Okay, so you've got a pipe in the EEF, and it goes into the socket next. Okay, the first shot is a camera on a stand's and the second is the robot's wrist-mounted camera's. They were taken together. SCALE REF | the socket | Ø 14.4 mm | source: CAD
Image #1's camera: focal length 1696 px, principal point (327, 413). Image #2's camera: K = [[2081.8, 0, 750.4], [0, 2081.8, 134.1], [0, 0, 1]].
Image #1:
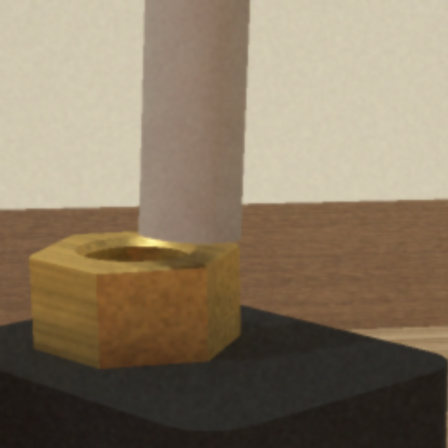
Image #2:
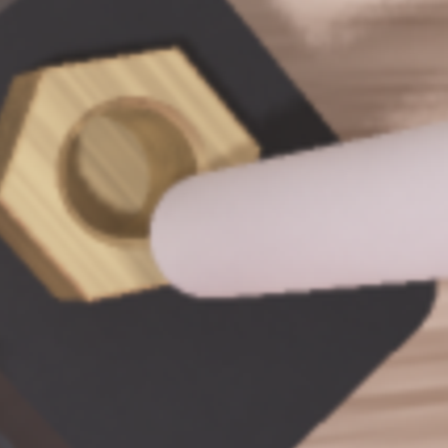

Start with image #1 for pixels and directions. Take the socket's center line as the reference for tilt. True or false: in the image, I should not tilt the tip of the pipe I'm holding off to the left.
True
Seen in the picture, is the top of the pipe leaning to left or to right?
right
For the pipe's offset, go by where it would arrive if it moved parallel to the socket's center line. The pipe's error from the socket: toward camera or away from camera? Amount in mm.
Toward camera, 7.0 mm.
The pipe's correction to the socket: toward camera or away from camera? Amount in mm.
Away from camera, 7.0 mm.
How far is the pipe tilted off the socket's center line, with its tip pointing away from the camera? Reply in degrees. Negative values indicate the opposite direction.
-3
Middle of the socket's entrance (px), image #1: (135, 248)
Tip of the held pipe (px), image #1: (189, 235)
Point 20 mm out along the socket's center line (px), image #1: (131, 100)
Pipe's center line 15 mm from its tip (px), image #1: (193, 121)
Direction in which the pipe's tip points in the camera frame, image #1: [-0.05, 0.97, 0.24]
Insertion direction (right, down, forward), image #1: [0.00, 0.95, 0.30]
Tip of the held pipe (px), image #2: (211, 235)
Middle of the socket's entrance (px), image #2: (134, 172)
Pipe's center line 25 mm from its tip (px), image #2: (307, 221)
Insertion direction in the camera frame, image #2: [-0.54, 0.04, 0.84]
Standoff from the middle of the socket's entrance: 3.1 mm
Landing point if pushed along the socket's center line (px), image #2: (202, 235)
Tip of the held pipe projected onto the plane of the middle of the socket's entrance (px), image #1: (190, 258)
